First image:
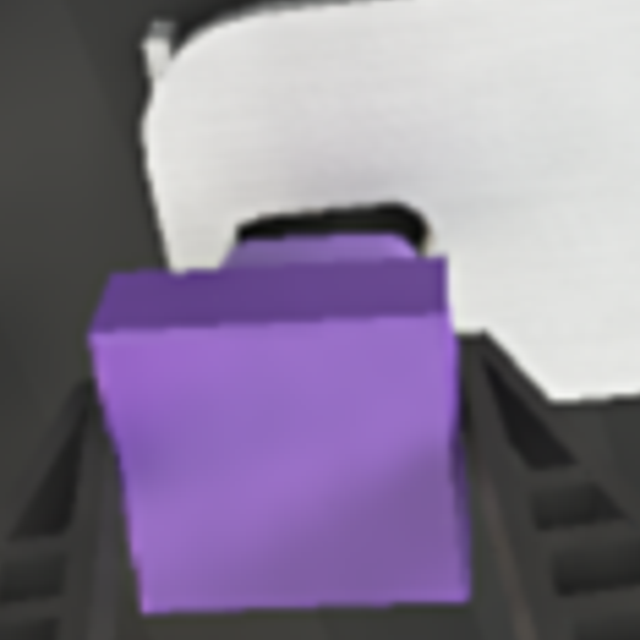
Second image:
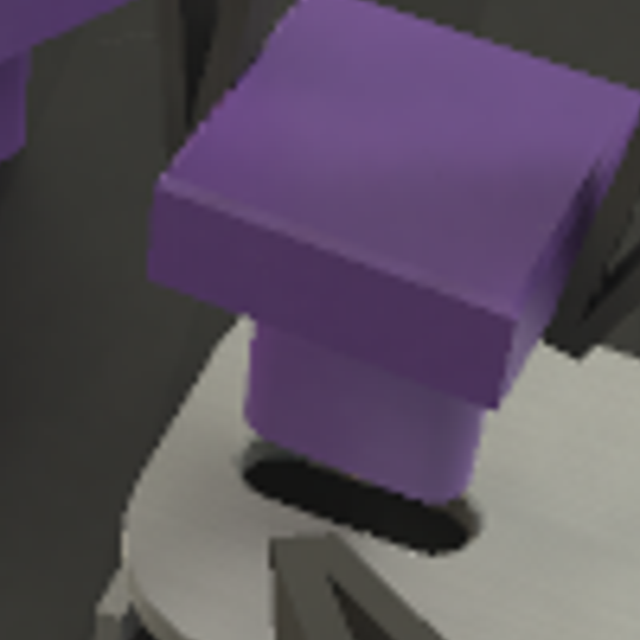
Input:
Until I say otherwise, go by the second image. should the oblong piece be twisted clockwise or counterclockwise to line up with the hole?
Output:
counterclockwise
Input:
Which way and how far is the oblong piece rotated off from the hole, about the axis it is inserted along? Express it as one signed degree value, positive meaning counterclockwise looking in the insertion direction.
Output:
-3°
